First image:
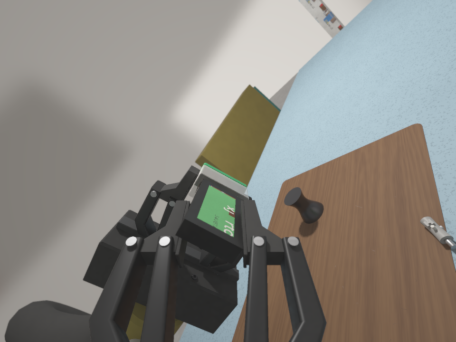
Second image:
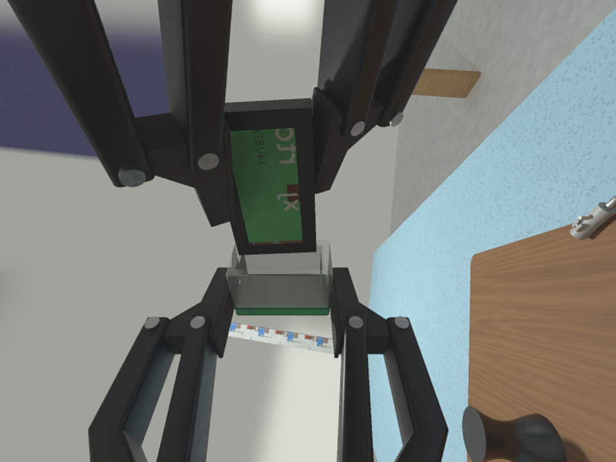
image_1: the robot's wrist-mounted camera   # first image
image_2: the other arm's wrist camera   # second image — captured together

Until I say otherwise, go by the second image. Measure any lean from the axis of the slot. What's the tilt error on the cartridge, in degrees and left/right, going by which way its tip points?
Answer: 3° right
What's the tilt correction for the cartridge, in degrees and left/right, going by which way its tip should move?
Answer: 3° left
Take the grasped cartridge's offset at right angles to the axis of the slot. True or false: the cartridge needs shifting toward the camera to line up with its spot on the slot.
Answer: True
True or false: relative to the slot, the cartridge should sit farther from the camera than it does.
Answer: False
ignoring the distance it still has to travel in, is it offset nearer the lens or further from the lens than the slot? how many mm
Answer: further from the lens, 3.4 mm
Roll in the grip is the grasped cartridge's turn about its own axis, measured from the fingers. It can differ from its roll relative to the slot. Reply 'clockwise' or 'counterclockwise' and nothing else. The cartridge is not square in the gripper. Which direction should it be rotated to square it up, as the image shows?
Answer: counterclockwise
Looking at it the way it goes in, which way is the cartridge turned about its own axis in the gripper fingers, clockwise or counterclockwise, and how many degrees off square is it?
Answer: 31° clockwise
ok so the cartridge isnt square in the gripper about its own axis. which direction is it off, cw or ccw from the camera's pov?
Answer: cw
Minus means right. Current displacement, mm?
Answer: 0.6 mm
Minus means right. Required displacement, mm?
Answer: -0.6 mm
